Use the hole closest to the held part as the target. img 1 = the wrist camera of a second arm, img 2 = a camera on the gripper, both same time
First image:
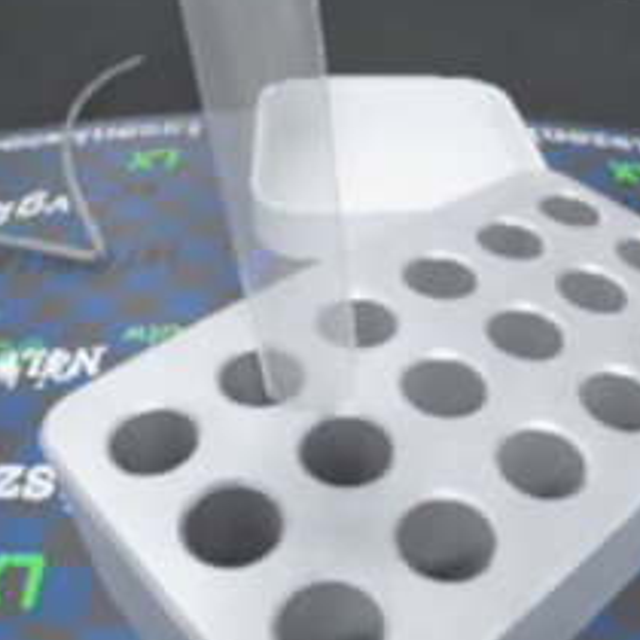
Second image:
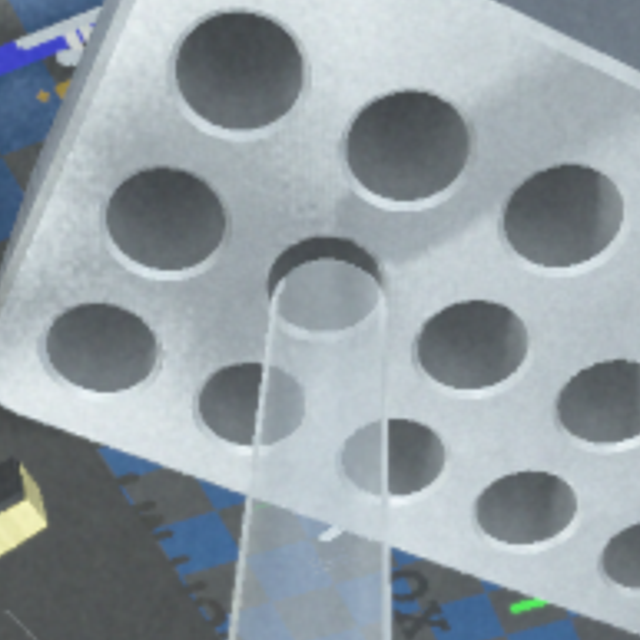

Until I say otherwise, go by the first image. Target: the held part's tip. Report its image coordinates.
(312,381)
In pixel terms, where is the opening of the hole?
(346,446)
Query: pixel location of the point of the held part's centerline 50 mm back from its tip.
(269,122)
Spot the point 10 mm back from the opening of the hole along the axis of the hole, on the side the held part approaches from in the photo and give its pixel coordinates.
(347,409)
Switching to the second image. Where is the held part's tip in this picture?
(328,306)
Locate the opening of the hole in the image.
(324,289)
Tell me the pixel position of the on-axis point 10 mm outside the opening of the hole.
(325,327)
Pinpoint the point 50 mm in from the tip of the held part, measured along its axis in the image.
(315,533)
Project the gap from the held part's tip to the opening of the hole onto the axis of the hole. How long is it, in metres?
0.0142 m
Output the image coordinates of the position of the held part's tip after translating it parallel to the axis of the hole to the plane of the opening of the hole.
(326,253)
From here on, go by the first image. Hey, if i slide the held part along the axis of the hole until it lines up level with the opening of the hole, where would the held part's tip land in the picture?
(314,435)
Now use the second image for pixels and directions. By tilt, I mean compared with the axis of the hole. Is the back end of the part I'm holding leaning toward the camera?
Yes.
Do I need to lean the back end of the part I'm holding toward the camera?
No.
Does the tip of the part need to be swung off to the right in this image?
No.
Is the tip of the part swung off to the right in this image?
Yes.
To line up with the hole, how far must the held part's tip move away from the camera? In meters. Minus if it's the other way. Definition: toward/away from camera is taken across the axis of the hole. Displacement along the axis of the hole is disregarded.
+0.0066
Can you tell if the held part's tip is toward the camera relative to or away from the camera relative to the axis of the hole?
Toward
